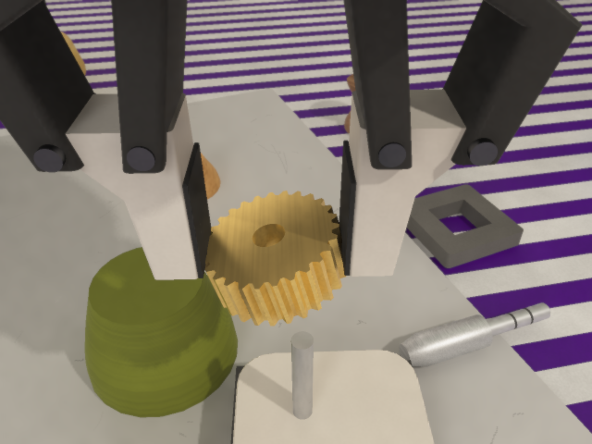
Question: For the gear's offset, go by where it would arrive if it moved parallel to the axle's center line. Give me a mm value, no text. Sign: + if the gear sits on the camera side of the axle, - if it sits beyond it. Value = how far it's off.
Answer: 0.9
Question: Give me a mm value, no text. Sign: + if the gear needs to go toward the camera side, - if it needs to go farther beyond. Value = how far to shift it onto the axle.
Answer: -0.9
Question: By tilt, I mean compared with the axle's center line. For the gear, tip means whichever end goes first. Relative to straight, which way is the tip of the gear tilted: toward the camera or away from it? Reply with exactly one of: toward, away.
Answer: away
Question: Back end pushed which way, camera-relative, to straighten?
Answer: Away from the camera.
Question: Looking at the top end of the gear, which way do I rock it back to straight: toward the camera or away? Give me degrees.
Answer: Away from the camera, 2°
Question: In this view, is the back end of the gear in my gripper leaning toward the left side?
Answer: Yes
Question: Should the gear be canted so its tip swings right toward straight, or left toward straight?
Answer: Left
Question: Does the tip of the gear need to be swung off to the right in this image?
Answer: No.
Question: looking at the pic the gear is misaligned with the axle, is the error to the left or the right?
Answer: to the left
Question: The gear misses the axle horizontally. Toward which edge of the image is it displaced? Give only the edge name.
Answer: left
